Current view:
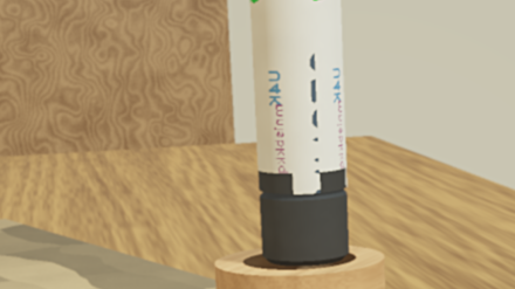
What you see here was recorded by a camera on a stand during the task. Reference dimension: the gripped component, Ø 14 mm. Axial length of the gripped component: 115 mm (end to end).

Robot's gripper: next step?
It's lined up and straight, so guide it straight in.
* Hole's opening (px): [299, 259]
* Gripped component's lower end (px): [306, 259]
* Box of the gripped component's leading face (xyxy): [269, 252, 343, 266]
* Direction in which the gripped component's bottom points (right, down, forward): [0.03, 0.97, 0.22]
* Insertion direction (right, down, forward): [0.04, 0.97, 0.22]
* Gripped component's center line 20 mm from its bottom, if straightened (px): [300, 134]
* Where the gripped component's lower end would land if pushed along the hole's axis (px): [306, 260]
